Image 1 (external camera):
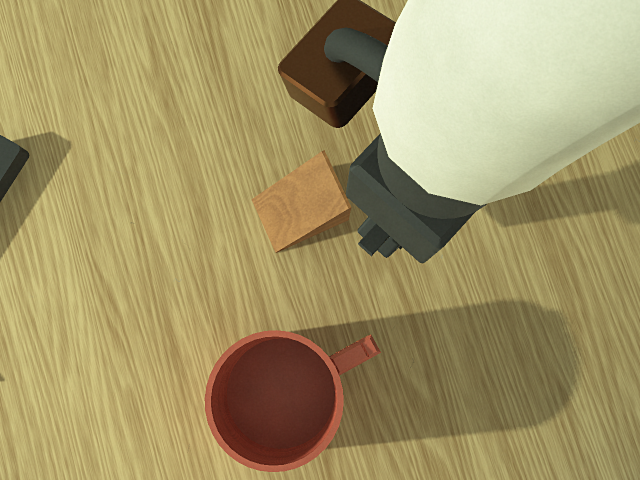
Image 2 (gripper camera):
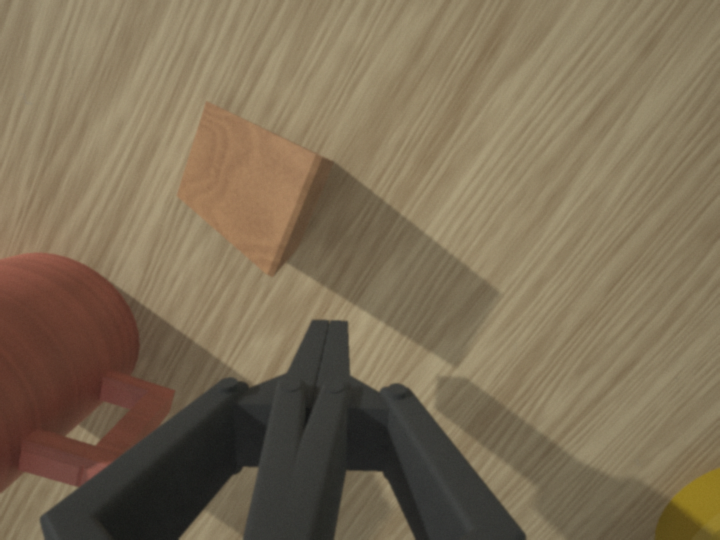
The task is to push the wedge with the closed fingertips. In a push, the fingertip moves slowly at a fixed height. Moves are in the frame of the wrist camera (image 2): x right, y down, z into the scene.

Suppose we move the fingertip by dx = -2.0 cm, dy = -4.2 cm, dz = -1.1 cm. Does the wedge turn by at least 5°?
Yes.
